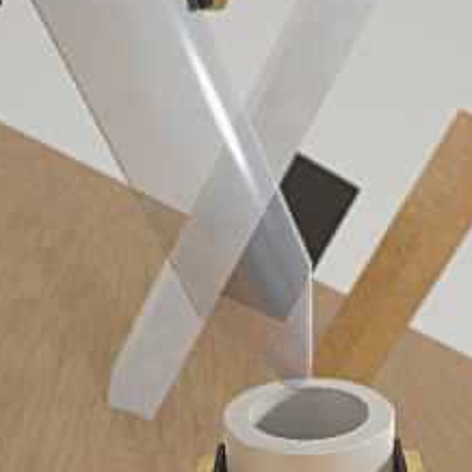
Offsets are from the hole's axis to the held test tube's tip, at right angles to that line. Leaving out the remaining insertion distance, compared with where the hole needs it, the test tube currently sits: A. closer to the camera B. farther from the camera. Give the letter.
B
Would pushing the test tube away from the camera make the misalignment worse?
Yes
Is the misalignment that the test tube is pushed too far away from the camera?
Yes
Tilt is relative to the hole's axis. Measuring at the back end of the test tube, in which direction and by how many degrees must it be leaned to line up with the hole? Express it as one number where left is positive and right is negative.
-21.7°
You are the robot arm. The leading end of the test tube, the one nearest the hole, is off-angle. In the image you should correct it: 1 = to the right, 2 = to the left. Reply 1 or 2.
2
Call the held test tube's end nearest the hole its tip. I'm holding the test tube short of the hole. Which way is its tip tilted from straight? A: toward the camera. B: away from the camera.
B
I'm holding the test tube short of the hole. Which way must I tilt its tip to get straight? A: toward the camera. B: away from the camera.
A
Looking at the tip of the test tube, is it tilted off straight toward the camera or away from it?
Away
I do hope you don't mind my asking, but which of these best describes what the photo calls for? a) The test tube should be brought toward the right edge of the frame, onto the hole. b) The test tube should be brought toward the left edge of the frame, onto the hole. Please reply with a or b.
a
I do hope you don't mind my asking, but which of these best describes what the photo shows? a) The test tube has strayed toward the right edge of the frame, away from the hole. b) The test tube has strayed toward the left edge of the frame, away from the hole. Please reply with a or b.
b
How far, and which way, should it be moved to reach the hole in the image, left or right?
2.1 mm right
